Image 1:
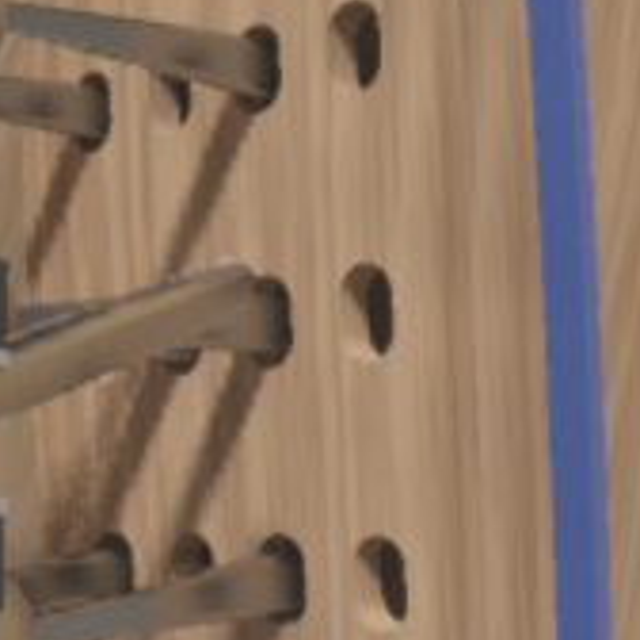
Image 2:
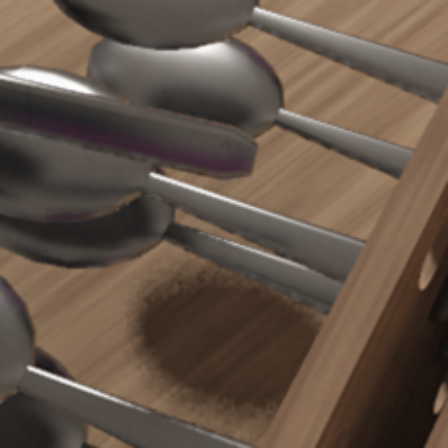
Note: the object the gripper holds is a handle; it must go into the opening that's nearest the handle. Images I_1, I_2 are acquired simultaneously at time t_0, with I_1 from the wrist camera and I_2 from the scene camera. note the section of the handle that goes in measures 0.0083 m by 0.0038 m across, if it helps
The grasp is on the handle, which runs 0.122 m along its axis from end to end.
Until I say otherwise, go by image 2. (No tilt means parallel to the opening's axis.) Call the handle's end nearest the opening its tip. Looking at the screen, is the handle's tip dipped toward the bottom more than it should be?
No
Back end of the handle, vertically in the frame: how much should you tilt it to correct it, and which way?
8°, up
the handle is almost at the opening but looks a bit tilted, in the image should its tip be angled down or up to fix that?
its tip should be angled down.
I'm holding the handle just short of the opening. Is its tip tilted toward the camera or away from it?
Away from the camera.
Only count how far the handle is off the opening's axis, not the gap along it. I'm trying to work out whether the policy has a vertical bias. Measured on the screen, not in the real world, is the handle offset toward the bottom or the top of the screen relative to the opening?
Top
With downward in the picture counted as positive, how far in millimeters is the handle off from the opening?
-2.6 mm
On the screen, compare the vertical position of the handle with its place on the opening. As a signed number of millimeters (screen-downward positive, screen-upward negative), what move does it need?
+2.6 mm
